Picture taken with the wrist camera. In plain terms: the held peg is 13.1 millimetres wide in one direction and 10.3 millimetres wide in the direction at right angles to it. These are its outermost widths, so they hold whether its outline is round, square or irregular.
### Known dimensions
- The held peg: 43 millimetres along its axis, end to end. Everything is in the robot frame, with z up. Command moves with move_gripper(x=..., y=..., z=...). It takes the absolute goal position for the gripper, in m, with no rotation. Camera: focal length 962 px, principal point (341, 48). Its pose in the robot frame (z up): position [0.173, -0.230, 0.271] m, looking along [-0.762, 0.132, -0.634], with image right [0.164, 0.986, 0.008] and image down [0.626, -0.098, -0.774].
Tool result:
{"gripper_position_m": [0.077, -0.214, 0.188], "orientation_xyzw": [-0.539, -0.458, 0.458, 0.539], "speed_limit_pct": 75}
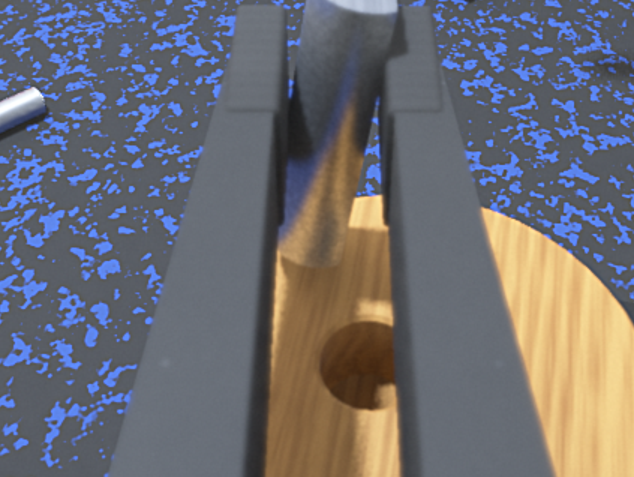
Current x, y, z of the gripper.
[0.077, -0.214, 0.188]
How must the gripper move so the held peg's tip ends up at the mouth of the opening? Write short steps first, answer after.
Now at [0.077, -0.214, 0.188]
Move by [0.019, 0.005, -0.005]
x: 0.077 + 0.019 = 0.096
y: -0.214 + 0.005 = -0.209
z: 0.188 - 0.005 = 0.183
=> move_gripper(x=0.096, y=-0.209, z=0.183)
